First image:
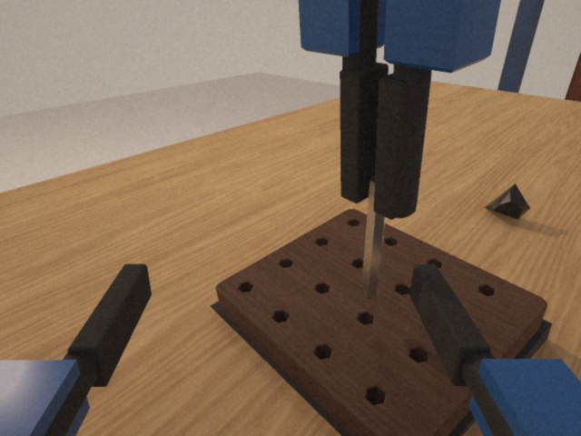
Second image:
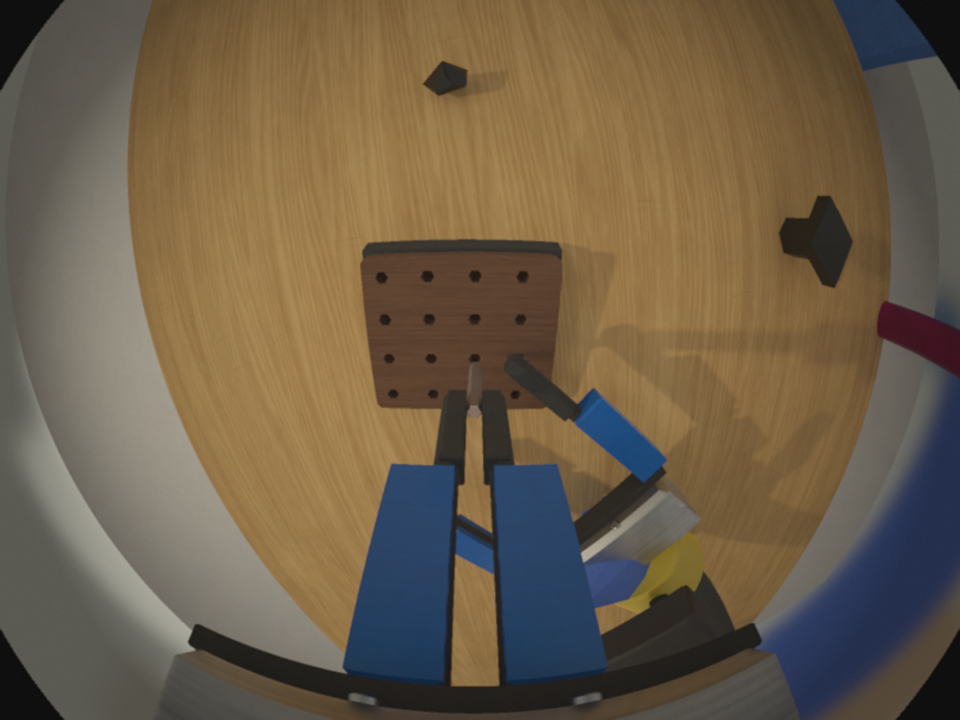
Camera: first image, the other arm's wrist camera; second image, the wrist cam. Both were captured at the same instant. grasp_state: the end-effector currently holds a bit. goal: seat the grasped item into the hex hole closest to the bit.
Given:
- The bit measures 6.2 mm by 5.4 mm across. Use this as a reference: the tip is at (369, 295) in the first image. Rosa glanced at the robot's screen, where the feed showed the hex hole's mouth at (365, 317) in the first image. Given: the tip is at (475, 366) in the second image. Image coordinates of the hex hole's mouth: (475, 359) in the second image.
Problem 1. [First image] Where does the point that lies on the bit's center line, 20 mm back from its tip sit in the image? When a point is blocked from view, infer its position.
(373, 248)
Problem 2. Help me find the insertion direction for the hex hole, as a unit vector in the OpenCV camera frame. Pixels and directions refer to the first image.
[0.08, 0.82, 0.56]
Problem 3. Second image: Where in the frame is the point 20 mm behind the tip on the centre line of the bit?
(475, 384)
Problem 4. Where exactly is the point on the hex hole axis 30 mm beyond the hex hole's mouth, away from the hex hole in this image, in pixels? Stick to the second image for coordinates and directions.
(475, 388)
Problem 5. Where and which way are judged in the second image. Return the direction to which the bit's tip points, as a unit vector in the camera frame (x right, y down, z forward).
[0.00, -0.36, 0.93]
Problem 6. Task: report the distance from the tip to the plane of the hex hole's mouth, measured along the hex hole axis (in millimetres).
10.9
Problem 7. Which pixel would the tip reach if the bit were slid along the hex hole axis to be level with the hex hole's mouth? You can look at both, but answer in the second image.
(475, 357)
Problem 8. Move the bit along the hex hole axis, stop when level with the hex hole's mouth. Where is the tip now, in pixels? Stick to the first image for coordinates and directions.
(368, 316)
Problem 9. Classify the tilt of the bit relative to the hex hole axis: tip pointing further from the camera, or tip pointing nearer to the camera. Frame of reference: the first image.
nearer
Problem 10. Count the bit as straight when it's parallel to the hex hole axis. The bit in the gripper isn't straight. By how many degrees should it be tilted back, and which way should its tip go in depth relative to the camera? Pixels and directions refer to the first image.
4°, tip away from the camera
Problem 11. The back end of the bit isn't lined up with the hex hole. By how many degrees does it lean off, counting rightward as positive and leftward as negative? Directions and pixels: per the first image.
+2°
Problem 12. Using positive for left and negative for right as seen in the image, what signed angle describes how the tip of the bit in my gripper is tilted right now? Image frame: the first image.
2°
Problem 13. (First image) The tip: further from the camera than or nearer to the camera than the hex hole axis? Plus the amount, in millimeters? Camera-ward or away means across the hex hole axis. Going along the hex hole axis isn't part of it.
0.6 mm further
